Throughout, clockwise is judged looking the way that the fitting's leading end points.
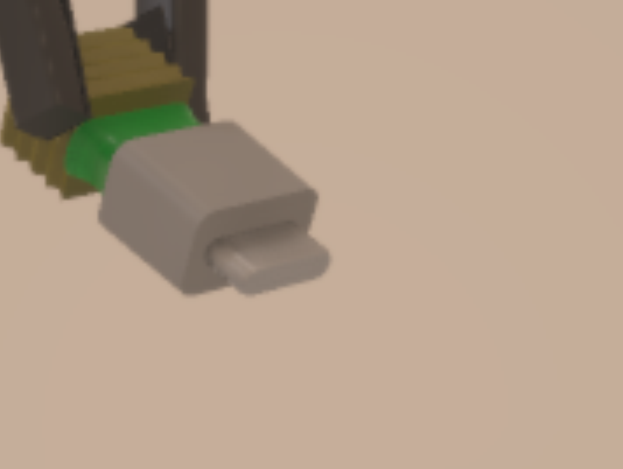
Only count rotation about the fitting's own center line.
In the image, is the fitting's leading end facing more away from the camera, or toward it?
toward
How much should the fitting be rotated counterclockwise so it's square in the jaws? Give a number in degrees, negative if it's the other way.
+27
